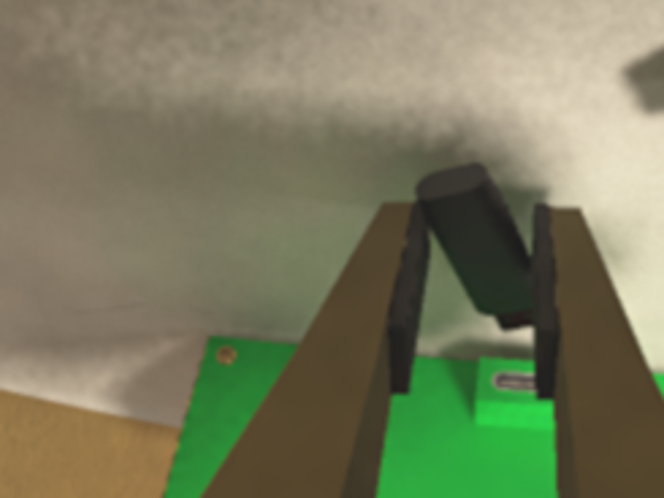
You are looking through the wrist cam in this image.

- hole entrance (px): [517, 381]
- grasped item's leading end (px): [523, 324]
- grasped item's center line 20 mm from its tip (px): [484, 247]
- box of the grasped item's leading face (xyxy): [500, 315, 546, 332]
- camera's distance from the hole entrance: 17.5 cm
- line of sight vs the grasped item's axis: 42°
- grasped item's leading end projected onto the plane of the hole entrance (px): [517, 388]

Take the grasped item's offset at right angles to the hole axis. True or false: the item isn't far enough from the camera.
True

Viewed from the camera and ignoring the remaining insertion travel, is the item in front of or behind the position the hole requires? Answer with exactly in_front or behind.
in_front

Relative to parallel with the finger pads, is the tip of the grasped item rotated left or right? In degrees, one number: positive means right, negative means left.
20

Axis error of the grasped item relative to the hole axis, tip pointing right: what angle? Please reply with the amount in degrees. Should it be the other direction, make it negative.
21

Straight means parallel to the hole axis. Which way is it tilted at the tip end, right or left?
right

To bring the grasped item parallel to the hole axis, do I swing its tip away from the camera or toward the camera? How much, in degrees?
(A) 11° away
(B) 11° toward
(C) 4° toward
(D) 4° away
D
